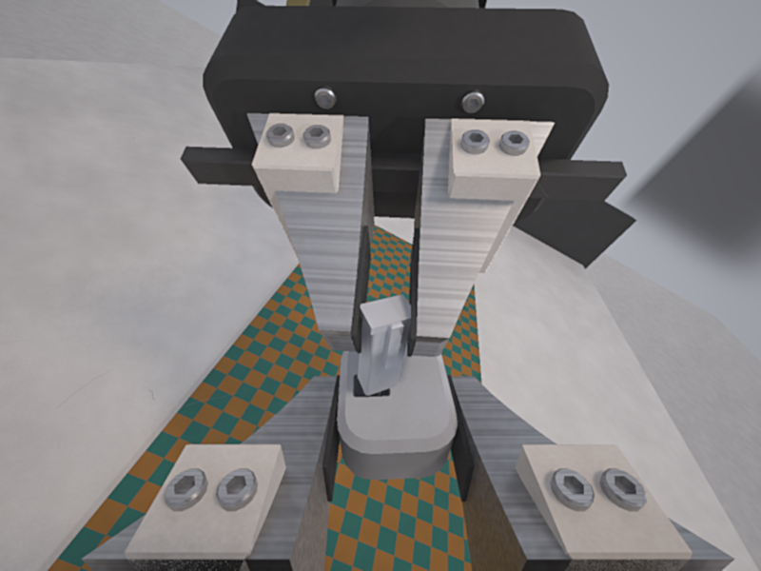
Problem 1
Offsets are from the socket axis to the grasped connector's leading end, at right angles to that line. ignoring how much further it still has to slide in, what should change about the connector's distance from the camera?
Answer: make it closer
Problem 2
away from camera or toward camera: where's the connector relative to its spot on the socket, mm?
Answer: away from camera, 0.9 mm
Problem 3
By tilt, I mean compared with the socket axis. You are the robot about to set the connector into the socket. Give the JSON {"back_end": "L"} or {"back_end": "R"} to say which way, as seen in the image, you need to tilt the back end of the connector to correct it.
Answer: {"back_end": "L"}
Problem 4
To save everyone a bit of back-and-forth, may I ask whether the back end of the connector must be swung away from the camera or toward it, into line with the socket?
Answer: Away
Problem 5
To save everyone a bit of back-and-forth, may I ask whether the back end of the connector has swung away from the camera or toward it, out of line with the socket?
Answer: Toward
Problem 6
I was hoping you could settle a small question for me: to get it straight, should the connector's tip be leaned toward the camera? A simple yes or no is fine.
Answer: Yes
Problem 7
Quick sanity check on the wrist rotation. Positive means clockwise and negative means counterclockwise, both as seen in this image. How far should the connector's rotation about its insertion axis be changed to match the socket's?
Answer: 21.5°
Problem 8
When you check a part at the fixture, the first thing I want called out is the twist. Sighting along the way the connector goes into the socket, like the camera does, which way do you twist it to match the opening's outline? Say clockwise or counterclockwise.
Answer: clockwise
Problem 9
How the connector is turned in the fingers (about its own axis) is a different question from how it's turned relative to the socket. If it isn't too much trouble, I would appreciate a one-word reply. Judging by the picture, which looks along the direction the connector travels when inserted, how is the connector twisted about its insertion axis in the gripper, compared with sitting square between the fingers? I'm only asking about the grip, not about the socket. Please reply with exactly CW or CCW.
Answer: CCW
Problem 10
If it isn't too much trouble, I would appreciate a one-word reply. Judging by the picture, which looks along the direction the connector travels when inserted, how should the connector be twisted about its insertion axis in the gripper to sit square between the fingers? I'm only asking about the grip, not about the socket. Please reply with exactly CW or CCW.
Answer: CW
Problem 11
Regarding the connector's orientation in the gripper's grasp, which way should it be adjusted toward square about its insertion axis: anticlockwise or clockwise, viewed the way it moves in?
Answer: Clockwise
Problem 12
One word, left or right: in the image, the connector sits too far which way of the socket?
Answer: right
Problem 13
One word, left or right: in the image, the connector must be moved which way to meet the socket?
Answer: left
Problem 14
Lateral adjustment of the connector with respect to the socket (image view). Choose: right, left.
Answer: Left
